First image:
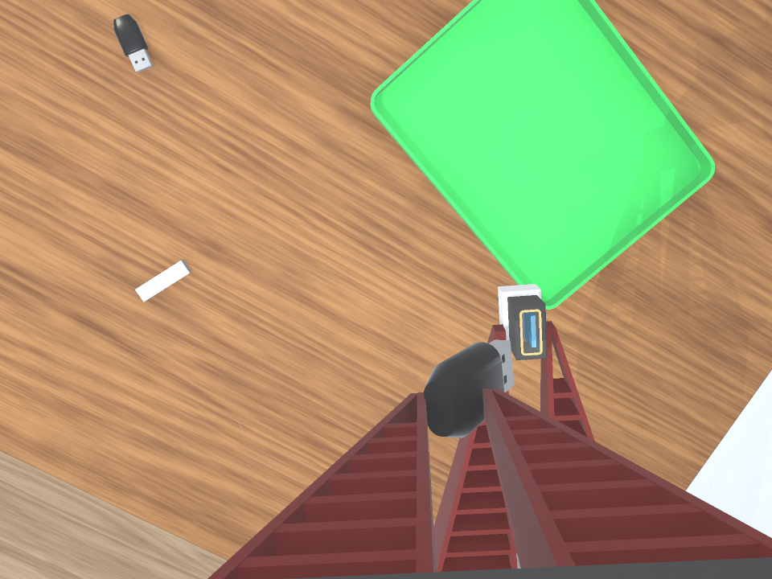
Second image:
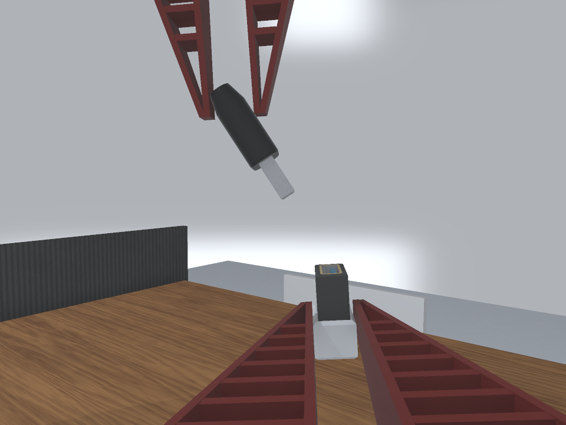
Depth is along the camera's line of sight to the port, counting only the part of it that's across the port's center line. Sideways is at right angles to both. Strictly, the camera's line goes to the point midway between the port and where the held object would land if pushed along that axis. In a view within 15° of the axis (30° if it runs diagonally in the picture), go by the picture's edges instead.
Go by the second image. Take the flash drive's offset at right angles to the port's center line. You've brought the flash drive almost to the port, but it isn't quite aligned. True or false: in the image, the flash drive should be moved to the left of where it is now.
False
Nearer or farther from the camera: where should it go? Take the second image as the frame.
farther
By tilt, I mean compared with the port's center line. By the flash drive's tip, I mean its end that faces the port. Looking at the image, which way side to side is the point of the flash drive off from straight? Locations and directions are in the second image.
Right
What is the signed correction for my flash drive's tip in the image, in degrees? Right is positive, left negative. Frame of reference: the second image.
-30°
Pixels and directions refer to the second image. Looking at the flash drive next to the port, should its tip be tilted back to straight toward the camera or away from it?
Its tip should be tilted back away from the camera.
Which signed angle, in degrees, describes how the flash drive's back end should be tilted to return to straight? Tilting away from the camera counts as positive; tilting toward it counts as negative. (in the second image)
-2°
